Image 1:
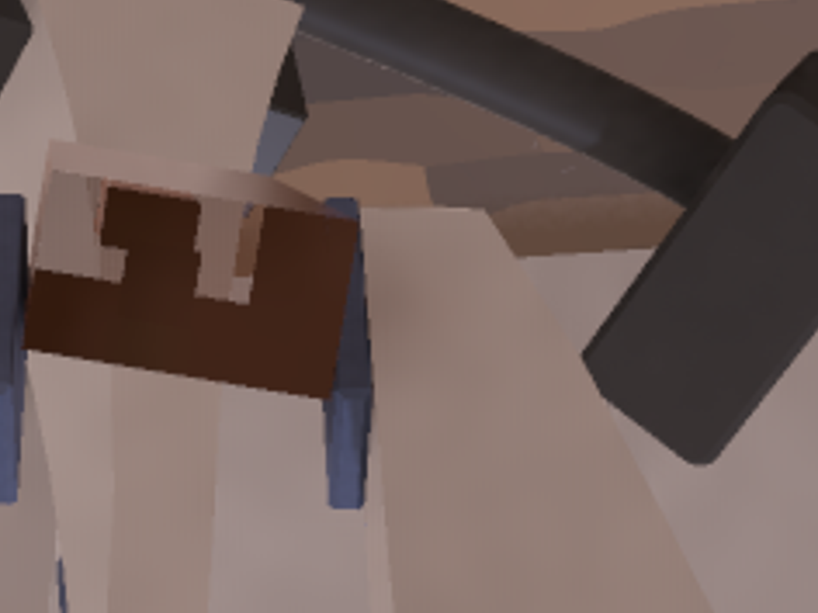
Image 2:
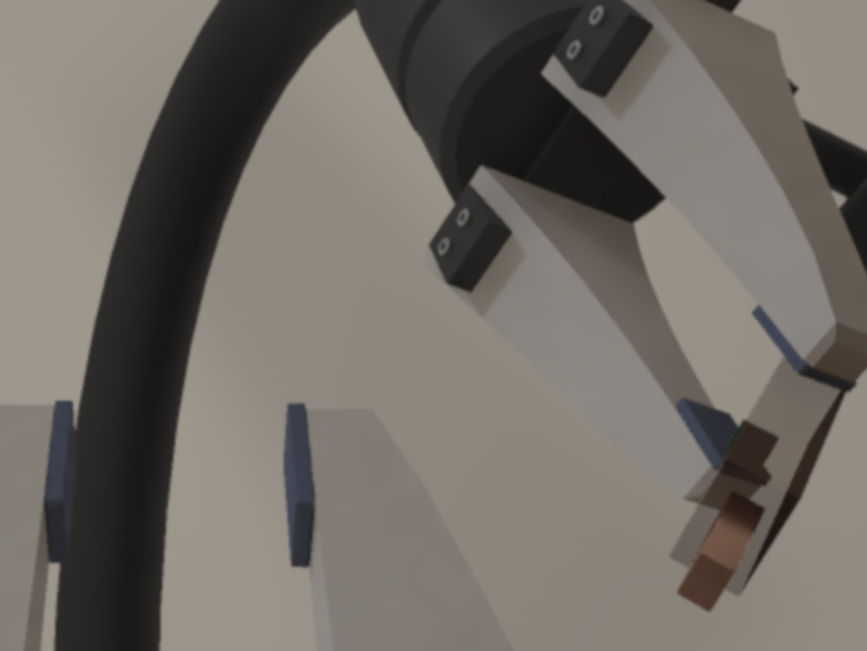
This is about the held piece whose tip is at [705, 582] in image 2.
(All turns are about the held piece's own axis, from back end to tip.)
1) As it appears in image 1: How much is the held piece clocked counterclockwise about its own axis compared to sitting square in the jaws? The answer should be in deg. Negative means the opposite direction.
-9
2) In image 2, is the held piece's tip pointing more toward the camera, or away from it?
Toward
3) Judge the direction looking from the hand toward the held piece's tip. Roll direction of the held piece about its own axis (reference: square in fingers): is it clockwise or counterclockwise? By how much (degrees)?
Clockwise, 9°
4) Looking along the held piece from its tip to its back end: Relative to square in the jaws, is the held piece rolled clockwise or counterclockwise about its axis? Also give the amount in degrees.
Counterclockwise, 9°
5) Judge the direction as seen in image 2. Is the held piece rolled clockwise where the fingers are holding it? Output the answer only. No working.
No
